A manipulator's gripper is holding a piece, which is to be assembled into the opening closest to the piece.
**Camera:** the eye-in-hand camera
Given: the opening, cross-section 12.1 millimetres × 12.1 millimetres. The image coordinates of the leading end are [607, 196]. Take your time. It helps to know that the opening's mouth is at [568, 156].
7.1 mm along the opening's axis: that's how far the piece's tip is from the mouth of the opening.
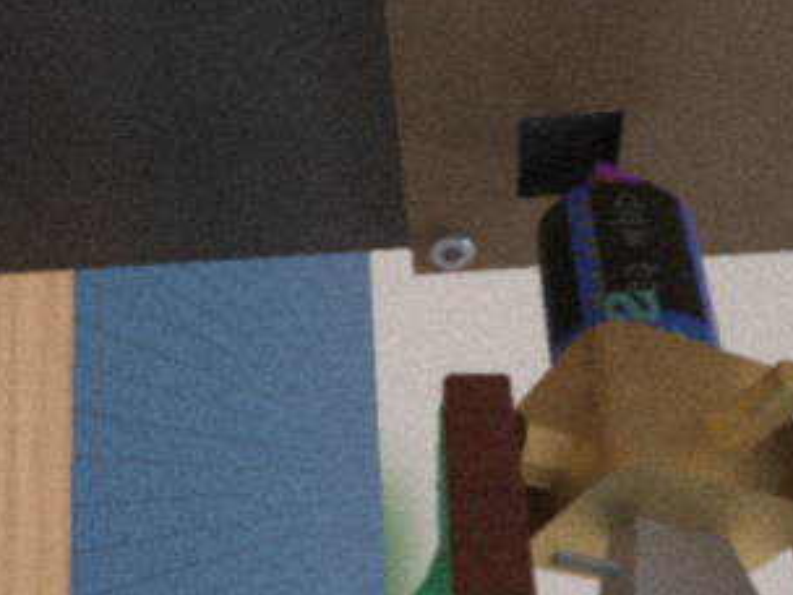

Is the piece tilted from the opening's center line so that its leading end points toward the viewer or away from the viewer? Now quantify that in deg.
1 deg away
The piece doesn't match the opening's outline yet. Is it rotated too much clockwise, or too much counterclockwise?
It's rotated too much clockwise.
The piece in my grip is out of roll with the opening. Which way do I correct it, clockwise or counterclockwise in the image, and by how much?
Counterclockwise, by 29°.
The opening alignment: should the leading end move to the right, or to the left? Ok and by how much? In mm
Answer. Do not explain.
3.8 mm left
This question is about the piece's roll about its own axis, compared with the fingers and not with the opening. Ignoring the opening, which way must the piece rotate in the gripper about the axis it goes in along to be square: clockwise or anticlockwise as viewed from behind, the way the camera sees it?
anticlockwise
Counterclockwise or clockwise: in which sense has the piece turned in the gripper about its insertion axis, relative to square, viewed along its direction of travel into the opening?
Clockwise
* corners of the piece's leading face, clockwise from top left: [597, 161], [653, 182], [615, 228], [561, 209]
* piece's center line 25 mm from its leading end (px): [636, 358]
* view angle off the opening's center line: 41 deg
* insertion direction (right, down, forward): [-0.01, -0.85, 0.53]
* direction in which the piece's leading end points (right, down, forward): [-0.01, -0.84, 0.55]
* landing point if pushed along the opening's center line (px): [600, 155]
